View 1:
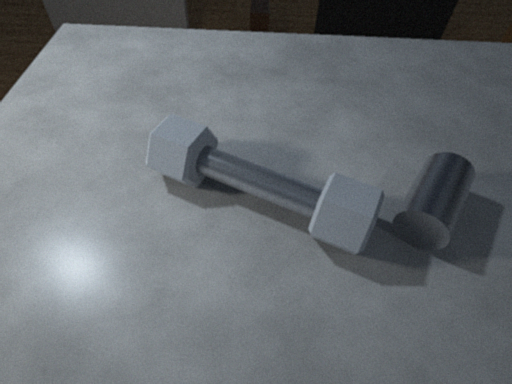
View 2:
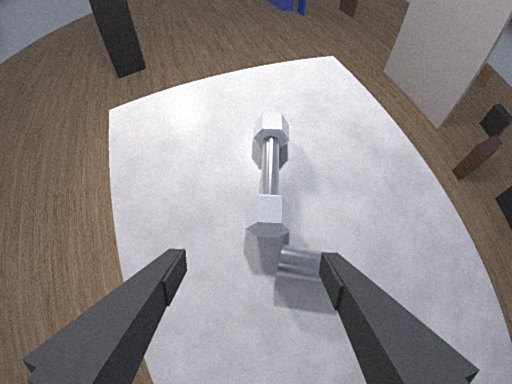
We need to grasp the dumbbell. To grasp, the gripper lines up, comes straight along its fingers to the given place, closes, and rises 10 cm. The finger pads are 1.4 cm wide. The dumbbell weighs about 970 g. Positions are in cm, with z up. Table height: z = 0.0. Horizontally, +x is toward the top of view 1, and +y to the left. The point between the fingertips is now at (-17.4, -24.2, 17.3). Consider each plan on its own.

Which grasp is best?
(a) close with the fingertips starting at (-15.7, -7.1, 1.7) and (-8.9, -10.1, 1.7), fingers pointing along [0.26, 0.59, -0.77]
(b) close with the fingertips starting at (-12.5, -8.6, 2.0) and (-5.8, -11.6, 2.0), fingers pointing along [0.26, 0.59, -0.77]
(b)

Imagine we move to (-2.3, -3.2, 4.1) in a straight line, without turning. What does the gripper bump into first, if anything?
The dumbbell

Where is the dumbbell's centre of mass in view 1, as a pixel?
(258, 180)

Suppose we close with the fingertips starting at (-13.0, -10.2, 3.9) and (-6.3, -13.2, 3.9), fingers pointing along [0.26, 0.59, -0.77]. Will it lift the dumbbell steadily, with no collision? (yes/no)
no

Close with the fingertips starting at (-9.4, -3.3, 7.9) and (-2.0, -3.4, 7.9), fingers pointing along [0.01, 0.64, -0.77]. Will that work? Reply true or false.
false

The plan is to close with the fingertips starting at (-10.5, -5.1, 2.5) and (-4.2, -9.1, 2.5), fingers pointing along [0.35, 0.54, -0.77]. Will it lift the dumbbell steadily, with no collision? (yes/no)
no

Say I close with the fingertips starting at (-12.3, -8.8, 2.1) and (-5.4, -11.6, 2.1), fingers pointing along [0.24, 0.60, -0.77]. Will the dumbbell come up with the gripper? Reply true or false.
true
